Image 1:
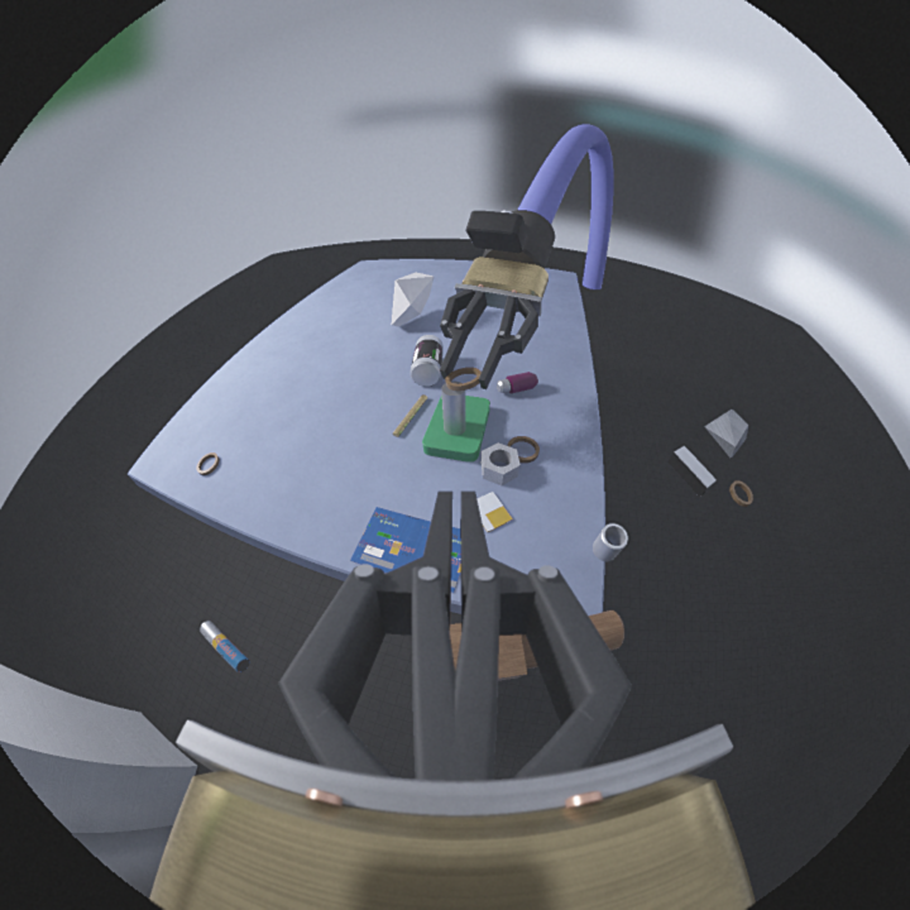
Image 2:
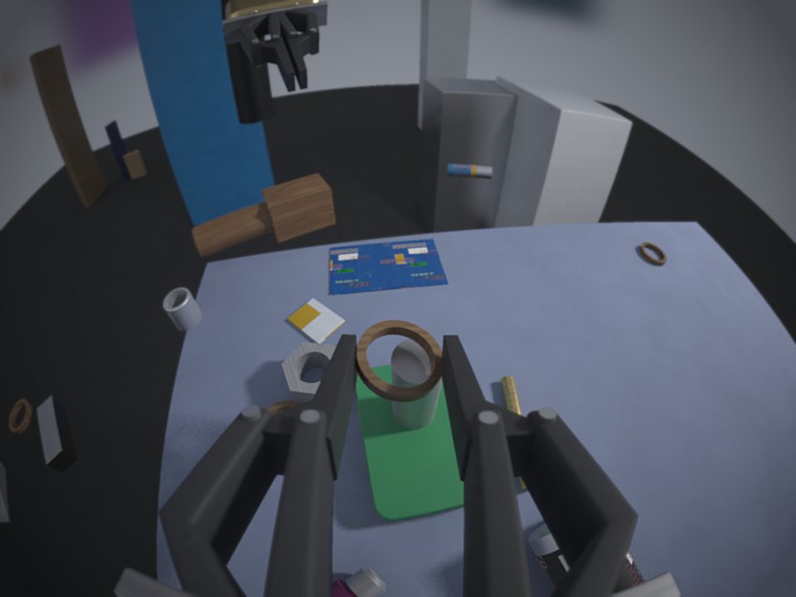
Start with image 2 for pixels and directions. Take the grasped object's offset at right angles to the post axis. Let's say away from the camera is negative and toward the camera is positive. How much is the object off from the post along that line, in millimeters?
+6 mm
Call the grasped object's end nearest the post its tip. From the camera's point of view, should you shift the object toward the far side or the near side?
The far side
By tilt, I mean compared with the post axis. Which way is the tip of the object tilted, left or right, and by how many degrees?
Left, 14 degrees
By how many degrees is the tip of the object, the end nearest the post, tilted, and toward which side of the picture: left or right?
14° to the left
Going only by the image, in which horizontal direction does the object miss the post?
Leftward
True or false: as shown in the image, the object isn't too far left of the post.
False
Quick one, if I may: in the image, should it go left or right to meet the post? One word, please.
right
